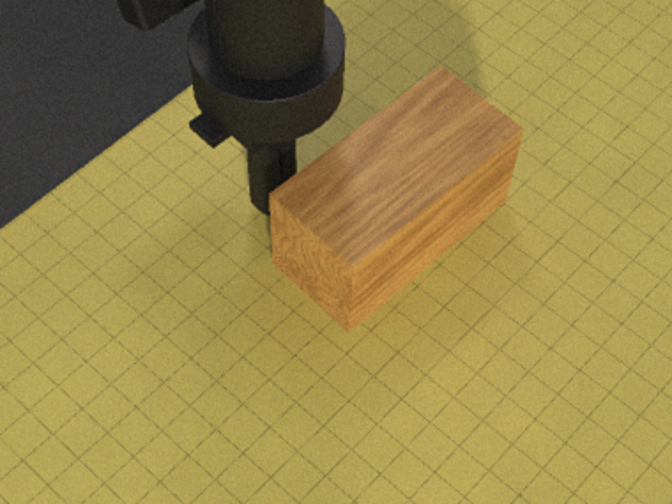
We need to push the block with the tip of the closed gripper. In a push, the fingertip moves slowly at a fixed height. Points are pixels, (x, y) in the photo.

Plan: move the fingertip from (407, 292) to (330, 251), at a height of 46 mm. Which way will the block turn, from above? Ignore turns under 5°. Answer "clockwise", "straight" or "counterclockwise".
clockwise
